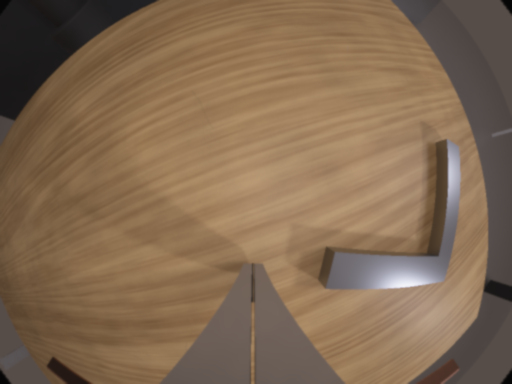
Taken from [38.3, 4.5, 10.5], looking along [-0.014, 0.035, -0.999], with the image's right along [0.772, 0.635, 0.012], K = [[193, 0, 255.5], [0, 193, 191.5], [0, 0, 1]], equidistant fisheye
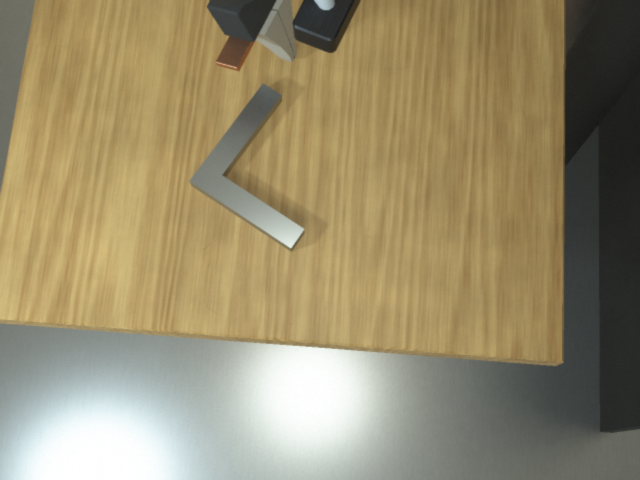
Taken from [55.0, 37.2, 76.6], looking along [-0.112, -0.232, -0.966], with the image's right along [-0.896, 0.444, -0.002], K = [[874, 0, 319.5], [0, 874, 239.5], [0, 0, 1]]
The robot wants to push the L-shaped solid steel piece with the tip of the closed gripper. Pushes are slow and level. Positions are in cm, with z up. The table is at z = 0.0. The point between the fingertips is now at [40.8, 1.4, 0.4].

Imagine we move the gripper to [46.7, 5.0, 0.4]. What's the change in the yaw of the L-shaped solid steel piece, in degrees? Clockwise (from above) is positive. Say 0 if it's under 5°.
-9

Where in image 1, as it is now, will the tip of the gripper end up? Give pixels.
[364, 277]

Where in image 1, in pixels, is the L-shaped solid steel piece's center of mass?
[425, 235]

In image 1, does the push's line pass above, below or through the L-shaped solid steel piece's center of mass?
Below it

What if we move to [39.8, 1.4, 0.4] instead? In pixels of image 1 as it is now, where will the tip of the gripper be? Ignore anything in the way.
[239, 260]

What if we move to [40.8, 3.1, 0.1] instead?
[272, 246]
